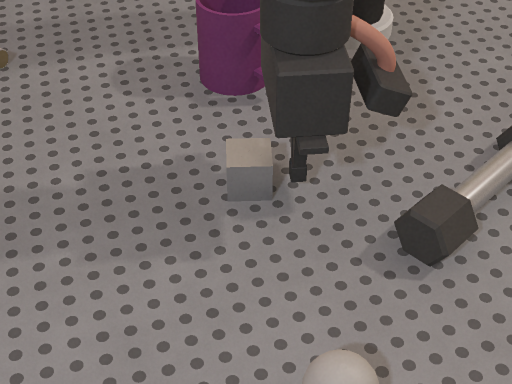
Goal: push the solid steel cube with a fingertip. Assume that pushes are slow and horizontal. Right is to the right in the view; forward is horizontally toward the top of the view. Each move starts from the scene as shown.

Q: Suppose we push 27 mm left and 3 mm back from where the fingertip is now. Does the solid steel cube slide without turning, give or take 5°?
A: No.

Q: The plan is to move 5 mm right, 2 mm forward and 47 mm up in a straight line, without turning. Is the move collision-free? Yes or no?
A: Yes

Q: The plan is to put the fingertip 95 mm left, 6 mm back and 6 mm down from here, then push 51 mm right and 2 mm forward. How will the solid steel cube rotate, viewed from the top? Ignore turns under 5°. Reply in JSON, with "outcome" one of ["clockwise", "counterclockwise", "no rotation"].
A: {"outcome": "counterclockwise"}

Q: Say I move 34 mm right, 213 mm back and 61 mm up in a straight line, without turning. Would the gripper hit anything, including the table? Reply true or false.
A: false

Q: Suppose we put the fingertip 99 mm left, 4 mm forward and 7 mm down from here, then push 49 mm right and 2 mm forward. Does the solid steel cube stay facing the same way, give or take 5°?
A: Yes.

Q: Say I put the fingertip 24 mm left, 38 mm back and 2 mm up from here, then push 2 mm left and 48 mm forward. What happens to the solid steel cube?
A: It slides, and turns counterclockwise by about 40° (seen from above).

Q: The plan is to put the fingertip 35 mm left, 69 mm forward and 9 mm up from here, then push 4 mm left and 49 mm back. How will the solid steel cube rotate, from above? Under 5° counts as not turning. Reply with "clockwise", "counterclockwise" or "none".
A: none

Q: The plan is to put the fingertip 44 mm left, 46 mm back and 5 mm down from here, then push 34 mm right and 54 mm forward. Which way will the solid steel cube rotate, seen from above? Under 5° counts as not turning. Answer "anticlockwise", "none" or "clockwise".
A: anticlockwise

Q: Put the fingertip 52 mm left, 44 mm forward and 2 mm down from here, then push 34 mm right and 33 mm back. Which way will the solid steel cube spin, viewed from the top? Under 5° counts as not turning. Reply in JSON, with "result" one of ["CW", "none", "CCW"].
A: {"result": "CW"}

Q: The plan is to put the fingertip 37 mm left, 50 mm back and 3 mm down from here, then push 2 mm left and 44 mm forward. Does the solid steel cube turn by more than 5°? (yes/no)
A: no

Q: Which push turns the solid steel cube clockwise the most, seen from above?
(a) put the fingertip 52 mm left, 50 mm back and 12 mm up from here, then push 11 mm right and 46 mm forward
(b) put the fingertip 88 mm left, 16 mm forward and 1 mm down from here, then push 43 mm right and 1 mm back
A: (b)
